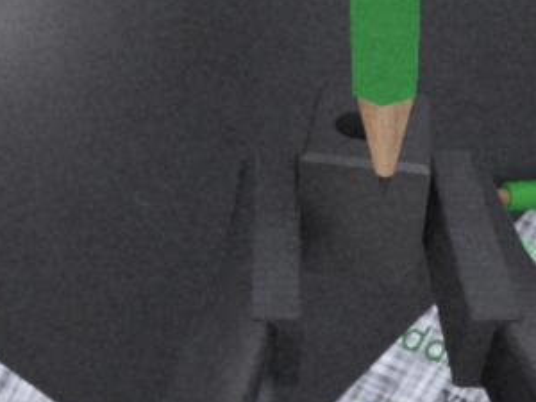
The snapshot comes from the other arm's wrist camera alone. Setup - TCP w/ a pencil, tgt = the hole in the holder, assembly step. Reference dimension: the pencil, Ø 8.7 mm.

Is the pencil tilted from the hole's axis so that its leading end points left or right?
Right
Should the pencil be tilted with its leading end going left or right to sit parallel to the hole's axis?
Left
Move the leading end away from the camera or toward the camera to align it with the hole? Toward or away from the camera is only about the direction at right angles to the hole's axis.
Away
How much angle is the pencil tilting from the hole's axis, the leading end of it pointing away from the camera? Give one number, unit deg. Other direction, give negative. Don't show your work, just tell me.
+7.5
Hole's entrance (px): (362, 125)
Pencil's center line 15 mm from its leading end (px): (385, 109)
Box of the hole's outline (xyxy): [334, 111, 391, 140]
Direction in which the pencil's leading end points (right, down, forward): [0.11, 0.79, 0.60]
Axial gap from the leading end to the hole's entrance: 2.6 mm
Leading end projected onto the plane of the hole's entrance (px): (382, 209)
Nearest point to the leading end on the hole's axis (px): (363, 112)
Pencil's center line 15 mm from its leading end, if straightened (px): (394, 101)
